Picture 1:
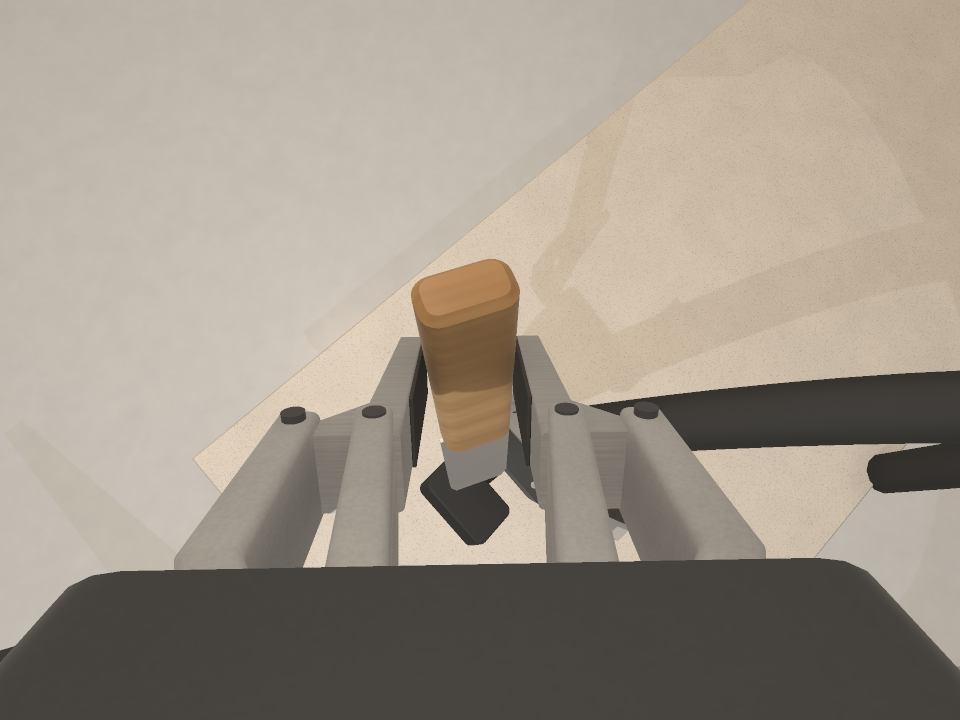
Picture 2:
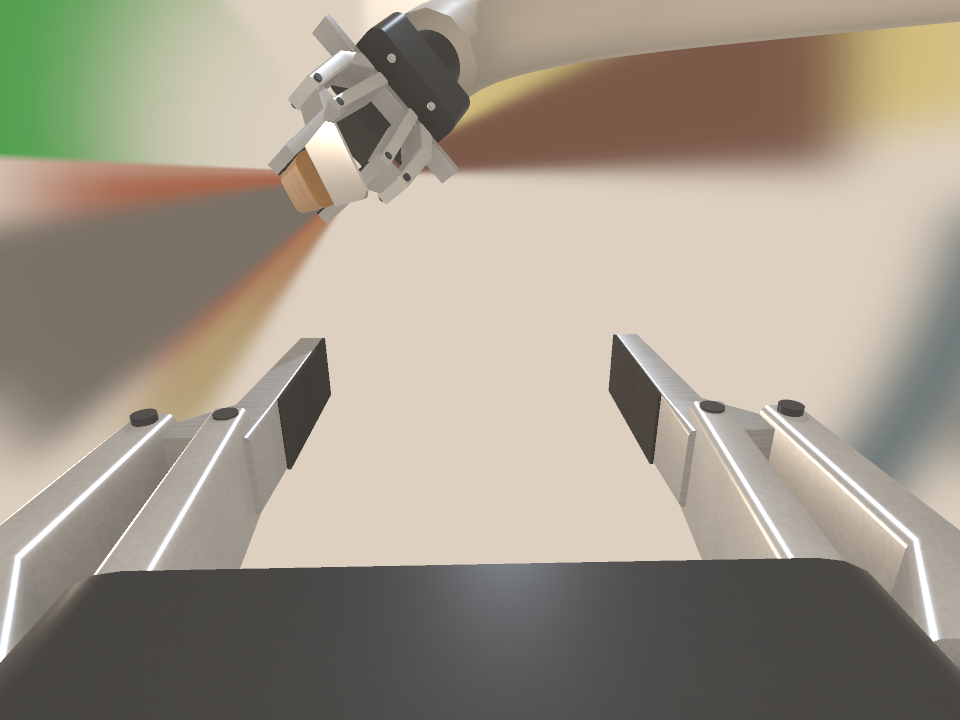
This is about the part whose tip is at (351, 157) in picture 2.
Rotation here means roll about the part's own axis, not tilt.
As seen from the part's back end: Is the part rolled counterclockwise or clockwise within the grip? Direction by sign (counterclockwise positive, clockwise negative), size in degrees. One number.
19
